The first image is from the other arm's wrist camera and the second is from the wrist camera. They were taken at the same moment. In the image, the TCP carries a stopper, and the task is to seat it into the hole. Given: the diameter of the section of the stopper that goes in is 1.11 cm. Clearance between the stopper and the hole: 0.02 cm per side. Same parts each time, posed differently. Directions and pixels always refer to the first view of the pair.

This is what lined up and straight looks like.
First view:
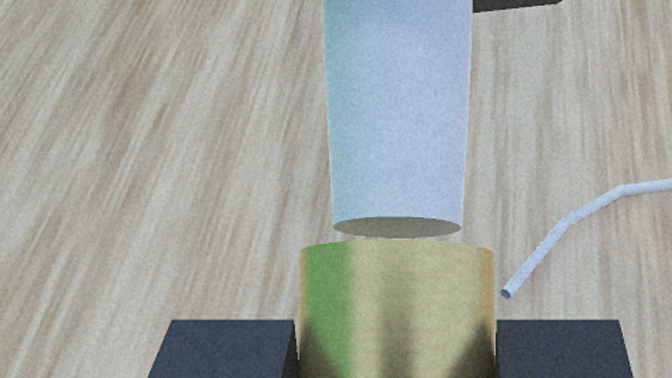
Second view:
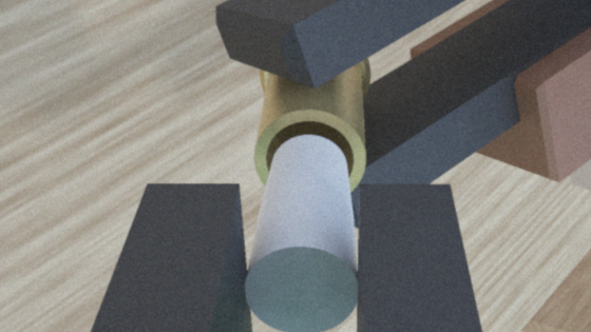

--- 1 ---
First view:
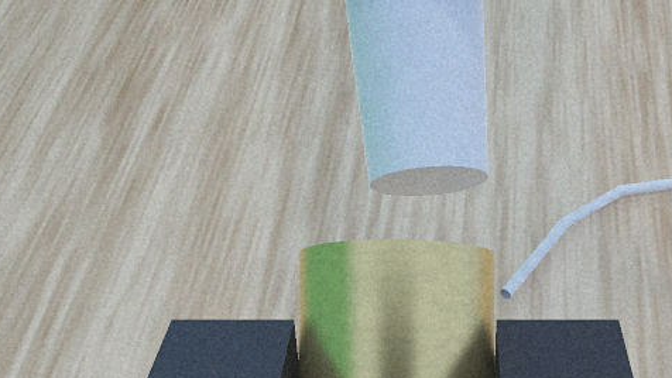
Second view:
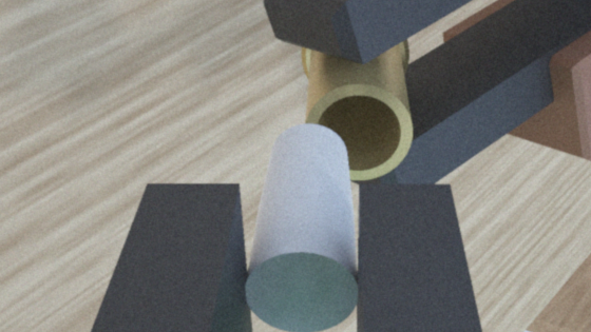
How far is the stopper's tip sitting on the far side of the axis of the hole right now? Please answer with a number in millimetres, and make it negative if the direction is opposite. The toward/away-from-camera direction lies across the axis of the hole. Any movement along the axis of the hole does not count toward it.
+6.0
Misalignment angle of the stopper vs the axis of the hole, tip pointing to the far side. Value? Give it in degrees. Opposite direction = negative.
-2
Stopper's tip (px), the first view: (429, 181)
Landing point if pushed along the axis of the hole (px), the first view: (429, 265)
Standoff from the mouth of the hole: 6.8 mm

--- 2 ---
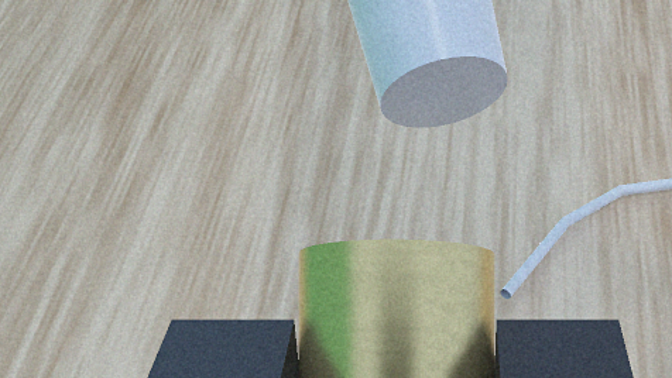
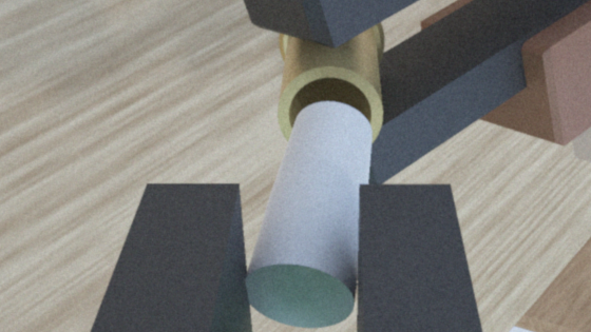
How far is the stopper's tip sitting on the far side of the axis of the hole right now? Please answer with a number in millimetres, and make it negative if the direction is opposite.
-1.7
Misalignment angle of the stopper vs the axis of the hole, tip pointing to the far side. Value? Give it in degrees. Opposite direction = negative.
-13
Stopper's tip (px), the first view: (444, 94)
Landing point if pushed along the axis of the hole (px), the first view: (444, 251)
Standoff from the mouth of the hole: 11.7 mm

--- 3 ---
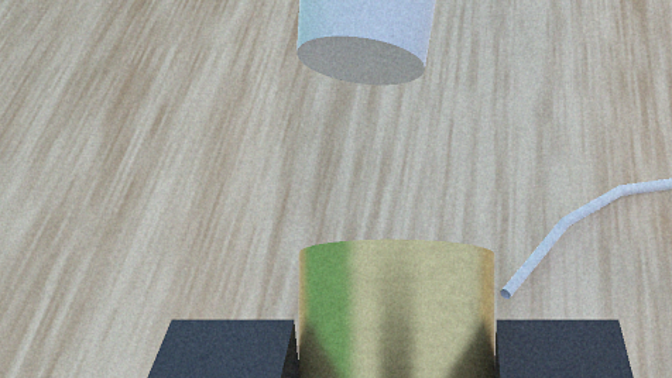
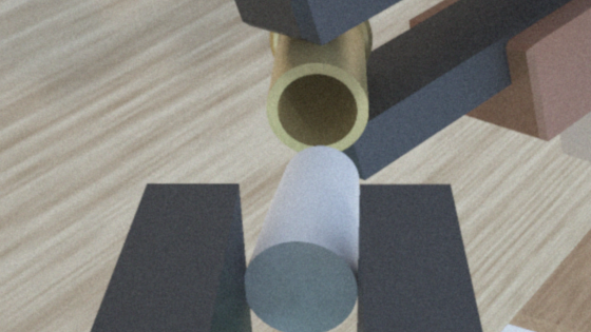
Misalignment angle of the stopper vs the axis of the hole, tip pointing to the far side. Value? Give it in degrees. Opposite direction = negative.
-2
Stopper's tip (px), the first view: (361, 62)
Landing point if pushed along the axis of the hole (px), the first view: (360, 254)
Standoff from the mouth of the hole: 14.6 mm

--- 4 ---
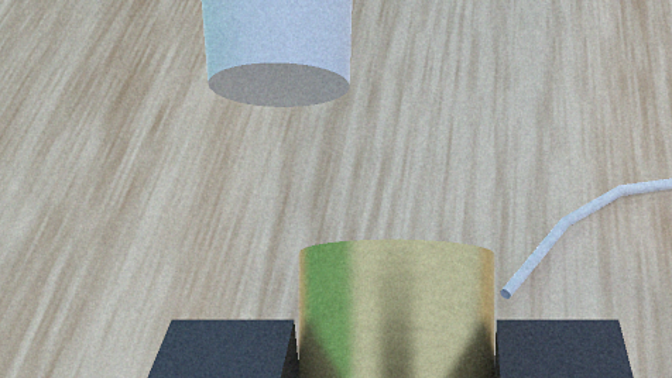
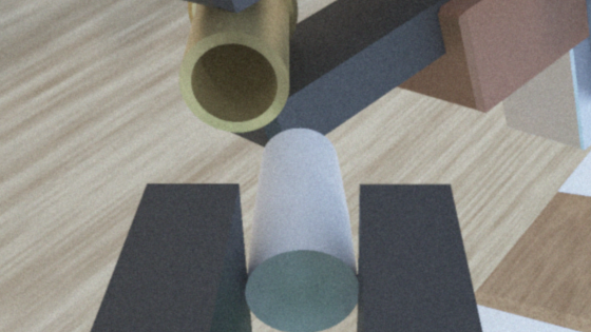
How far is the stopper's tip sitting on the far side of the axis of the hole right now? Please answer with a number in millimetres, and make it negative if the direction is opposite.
-5.6
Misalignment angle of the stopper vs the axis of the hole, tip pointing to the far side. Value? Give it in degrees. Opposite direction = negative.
-1
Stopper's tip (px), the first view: (279, 86)
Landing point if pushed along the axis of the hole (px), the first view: (278, 241)
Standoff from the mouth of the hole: 10.8 mm
